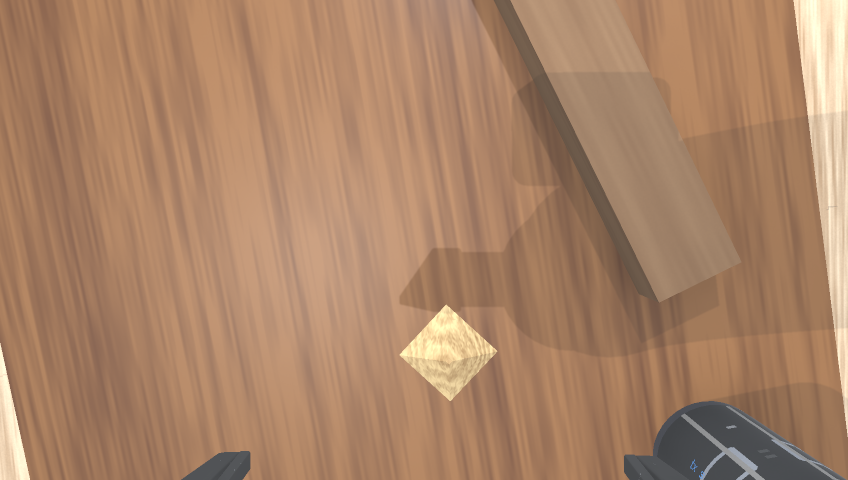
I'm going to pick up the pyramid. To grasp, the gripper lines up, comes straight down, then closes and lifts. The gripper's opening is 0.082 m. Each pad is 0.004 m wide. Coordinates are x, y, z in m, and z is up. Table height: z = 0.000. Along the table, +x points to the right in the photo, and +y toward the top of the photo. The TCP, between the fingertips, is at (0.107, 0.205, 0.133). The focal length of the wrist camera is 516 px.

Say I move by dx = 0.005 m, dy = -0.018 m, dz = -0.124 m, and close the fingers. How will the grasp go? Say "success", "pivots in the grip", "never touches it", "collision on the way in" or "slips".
slips

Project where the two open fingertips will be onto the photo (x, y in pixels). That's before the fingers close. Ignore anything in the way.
(358, 366) and (536, 367)
